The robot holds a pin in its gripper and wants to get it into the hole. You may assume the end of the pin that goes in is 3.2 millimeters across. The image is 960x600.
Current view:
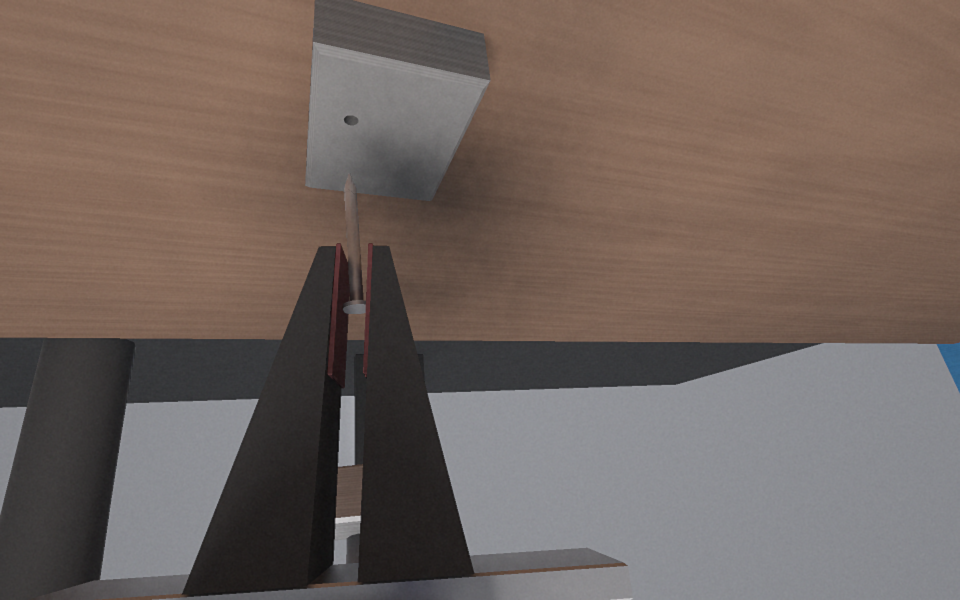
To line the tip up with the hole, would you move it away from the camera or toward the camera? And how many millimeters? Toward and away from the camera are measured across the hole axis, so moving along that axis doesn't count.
away, 3.4 mm

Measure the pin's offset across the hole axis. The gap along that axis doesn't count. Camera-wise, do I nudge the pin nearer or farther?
farther

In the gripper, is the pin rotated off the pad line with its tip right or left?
left
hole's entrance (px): (351, 120)
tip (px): (349, 173)
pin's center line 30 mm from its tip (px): (355, 275)
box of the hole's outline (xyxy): [343, 115, 358, 125]
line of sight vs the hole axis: 48°
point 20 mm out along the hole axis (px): (351, 177)
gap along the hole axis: 21.3 mm
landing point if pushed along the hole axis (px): (349, 111)
